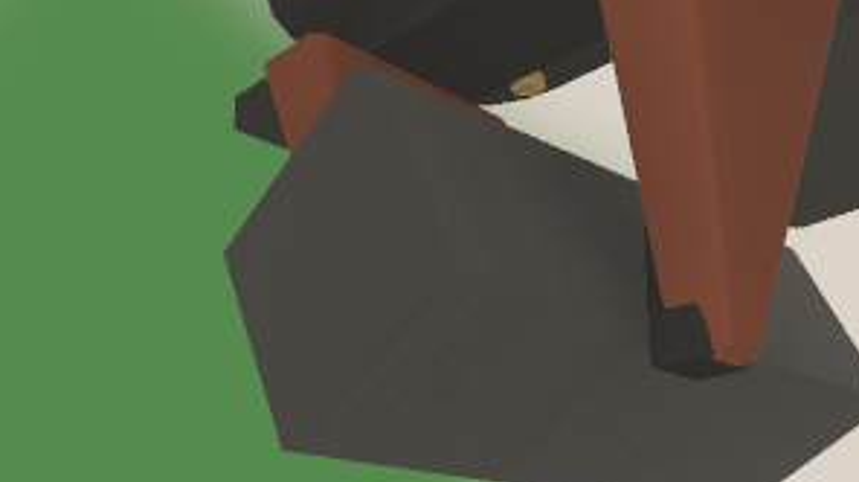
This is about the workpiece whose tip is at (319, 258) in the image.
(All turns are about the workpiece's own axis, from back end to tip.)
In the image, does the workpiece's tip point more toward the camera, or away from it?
Toward

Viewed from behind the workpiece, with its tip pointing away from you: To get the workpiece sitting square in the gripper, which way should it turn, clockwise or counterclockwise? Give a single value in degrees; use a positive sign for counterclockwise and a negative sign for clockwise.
27
